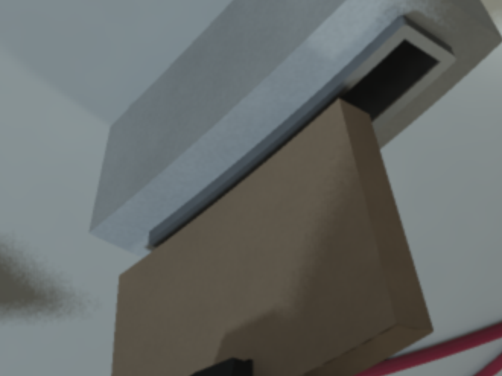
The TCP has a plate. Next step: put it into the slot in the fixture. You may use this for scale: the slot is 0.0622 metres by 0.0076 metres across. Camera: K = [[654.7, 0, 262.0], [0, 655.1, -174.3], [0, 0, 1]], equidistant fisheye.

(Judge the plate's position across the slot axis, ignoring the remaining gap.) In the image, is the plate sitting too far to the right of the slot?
No
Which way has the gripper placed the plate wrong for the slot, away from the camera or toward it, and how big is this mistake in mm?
Away from the camera, 7 mm.
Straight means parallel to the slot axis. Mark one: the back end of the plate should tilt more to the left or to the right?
left
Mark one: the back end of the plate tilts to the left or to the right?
right
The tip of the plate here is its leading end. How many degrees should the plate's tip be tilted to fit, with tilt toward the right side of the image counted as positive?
2°
